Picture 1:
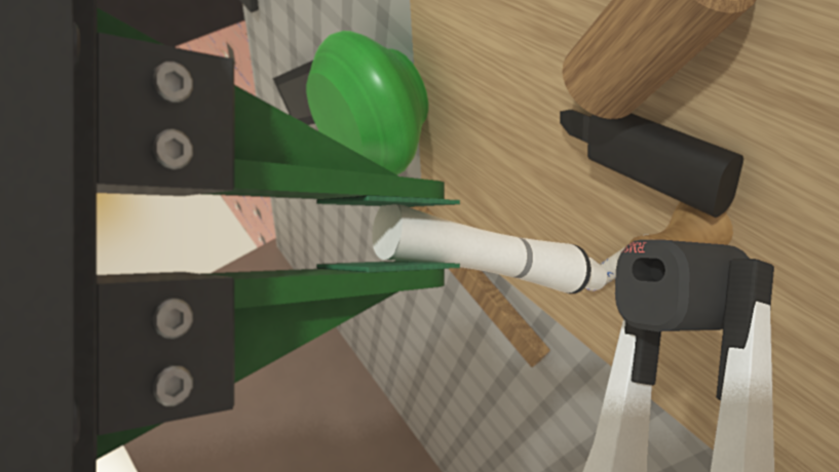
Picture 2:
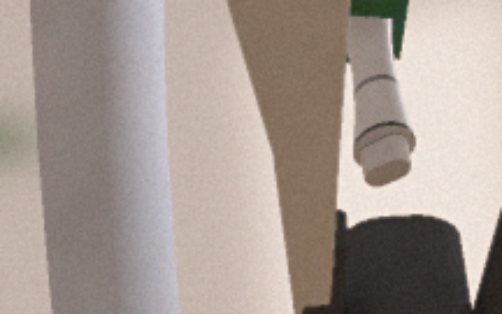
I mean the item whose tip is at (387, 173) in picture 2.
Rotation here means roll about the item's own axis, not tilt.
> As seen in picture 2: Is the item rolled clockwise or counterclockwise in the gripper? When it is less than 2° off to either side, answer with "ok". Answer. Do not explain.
Counterclockwise
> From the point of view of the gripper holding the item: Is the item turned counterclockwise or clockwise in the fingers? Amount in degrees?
Clockwise, 29°
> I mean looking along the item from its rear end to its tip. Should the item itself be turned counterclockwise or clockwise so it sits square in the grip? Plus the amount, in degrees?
Counterclockwise, 29°
